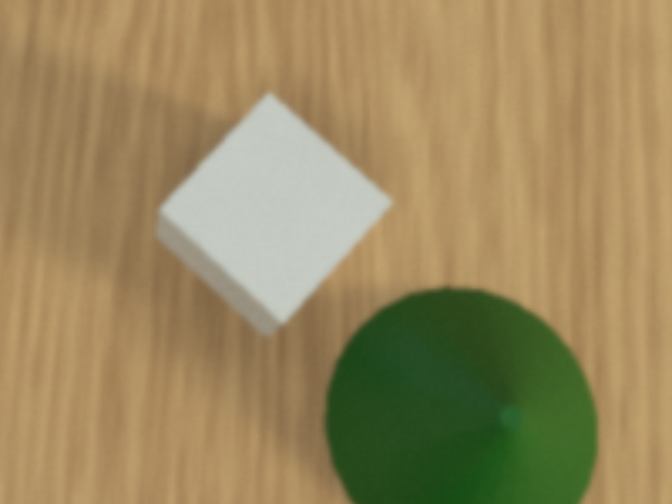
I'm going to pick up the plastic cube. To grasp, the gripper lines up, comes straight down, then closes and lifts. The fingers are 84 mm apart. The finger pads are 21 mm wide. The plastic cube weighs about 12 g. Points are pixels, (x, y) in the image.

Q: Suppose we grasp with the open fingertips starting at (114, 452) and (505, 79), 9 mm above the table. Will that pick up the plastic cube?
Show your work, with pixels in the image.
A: Way in: clear.
The fingers overlap it by 15 mm from their tips.
Width at the pads: 24 mm
Once gripped, the pads press on it head-on.
Weight: about 12 g
Center of mass: (267, 219), 8 mm horizontally from the middle of where it's gripped
The pads can hold that.
Answer: Yes.
